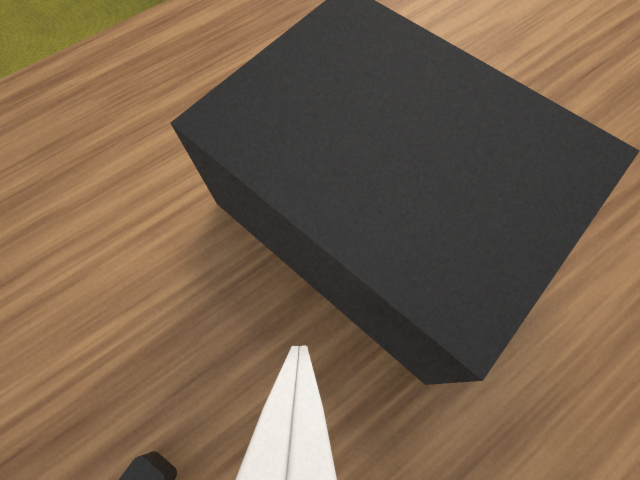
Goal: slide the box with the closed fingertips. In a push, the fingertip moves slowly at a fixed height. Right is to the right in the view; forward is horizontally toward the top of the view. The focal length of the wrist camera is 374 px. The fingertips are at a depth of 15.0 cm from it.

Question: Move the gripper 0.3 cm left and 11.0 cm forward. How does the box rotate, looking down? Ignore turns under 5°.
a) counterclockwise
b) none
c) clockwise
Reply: c

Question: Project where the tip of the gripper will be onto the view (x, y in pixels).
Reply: [298, 128]

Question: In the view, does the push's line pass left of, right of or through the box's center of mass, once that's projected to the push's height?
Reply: Left of it
